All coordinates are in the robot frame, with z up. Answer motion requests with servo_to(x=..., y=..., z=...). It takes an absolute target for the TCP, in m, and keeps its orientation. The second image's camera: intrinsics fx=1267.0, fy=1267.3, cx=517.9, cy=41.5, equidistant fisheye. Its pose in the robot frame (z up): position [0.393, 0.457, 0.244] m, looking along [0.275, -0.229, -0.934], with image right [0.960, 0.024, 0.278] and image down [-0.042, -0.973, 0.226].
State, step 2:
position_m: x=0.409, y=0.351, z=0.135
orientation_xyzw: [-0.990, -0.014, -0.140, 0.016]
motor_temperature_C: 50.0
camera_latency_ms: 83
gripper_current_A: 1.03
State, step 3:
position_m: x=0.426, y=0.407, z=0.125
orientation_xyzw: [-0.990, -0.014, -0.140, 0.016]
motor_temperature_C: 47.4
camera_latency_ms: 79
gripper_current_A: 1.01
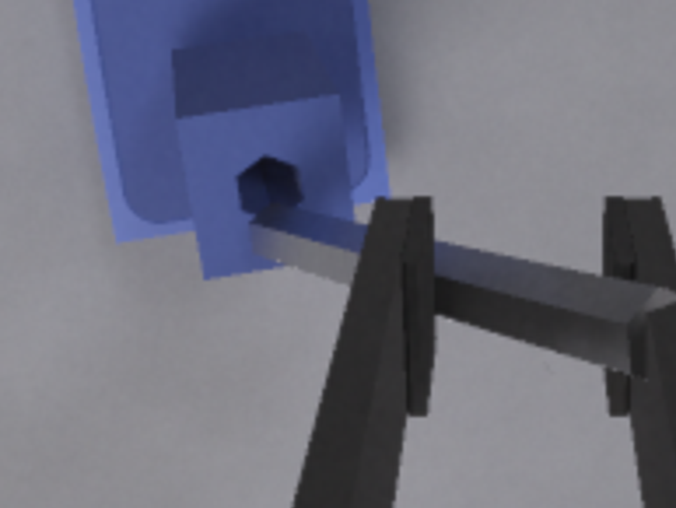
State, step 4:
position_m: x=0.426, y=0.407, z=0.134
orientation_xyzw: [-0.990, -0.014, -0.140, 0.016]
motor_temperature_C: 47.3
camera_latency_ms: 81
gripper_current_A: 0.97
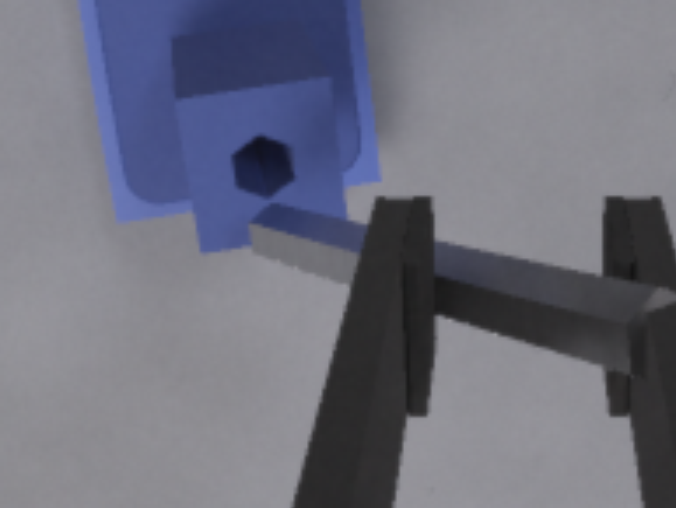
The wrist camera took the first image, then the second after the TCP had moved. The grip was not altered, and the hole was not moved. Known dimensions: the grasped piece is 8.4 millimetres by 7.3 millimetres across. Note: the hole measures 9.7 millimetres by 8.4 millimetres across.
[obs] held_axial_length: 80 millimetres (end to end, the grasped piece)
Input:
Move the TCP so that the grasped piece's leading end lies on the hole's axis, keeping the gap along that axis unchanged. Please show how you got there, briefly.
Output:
Now at x=0.426, y=0.407, z=0.134
Move by x=0.000, y=0.005, z=0.000
x: 0.426 + 0.000 = 0.426
y: 0.407 + 0.005 = 0.412
z: 0.134 + 0.000 = 0.134
So: servo_to(x=0.426, y=0.412, z=0.134)
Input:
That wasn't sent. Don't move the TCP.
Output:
servo_to(x=0.426, y=0.407, z=0.134)
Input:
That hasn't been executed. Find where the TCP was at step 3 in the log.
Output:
x=0.426, y=0.407, z=0.125
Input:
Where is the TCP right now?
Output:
x=0.426, y=0.407, z=0.134
